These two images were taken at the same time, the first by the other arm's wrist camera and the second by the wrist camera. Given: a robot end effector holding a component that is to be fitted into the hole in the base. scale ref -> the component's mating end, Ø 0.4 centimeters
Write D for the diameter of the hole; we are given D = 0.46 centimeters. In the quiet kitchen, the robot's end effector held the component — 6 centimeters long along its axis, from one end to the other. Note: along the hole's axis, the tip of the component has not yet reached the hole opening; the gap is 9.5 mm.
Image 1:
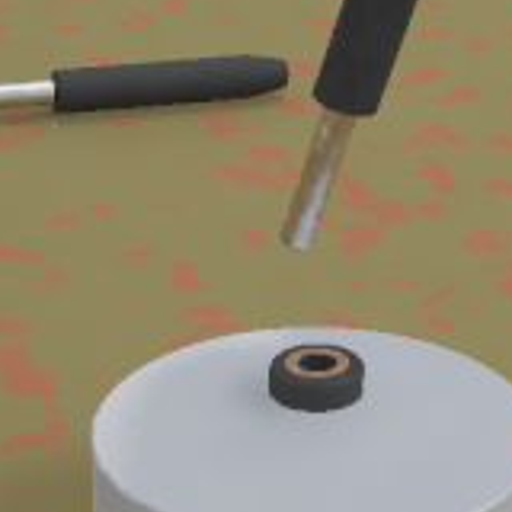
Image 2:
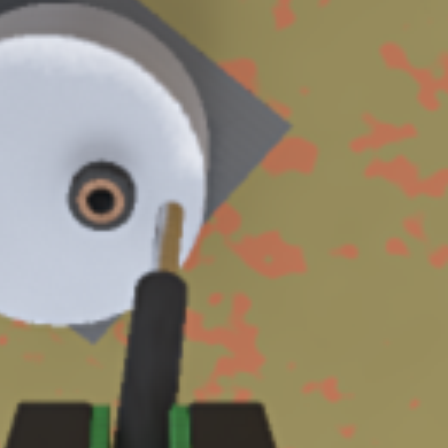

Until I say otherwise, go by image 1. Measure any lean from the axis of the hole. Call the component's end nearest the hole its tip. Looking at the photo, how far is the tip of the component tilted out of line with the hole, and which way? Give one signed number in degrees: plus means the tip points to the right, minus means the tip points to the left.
-17°
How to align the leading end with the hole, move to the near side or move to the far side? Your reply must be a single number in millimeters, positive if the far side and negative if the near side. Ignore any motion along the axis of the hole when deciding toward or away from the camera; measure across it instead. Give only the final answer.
-11.5
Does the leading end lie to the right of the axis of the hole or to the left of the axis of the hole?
left
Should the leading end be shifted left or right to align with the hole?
right
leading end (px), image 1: (293, 244)
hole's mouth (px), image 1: (316, 362)
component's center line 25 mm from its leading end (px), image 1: (365, 41)
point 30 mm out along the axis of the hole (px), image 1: (325, 109)
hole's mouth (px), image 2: (100, 201)
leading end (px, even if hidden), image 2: (171, 209)
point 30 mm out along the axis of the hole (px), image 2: (81, 283)
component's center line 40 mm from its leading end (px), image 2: (147, 405)
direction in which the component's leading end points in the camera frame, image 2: [0.09, -0.69, 0.72]
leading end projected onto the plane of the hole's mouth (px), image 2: (174, 185)
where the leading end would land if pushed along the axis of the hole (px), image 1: (292, 318)
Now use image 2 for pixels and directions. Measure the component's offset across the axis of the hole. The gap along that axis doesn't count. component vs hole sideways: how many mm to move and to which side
10.9 mm, left
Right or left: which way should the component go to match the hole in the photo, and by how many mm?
Left, 10.9 mm
